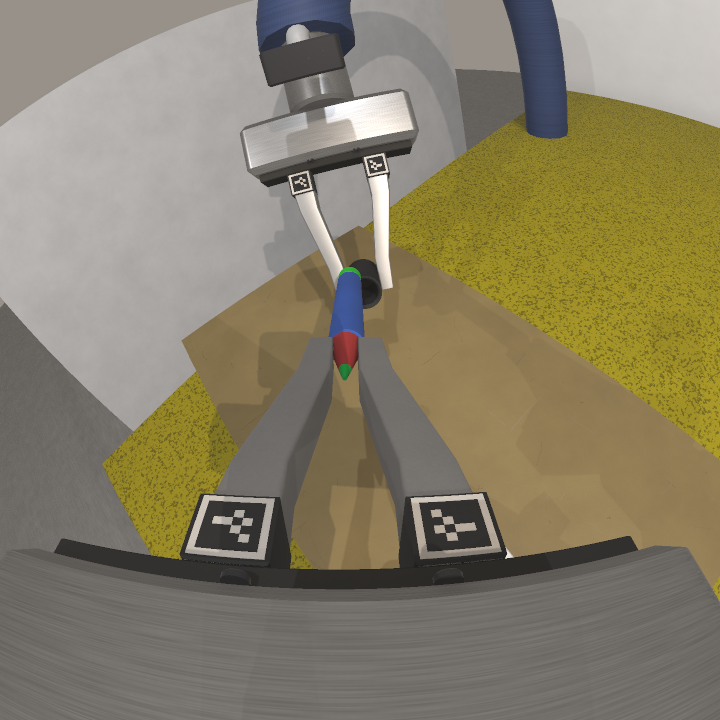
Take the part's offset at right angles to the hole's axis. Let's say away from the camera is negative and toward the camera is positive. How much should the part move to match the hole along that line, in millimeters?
-12.0 mm

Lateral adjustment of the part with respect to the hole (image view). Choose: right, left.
Right

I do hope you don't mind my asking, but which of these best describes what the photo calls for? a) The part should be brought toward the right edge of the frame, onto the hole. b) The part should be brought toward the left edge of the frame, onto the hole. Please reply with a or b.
a

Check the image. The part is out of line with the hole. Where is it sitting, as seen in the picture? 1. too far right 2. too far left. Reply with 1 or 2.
2

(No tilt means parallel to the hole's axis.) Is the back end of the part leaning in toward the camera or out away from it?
toward

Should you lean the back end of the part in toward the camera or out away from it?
away

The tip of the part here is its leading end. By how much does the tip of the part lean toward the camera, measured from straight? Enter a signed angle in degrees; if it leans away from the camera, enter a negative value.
-2.2°
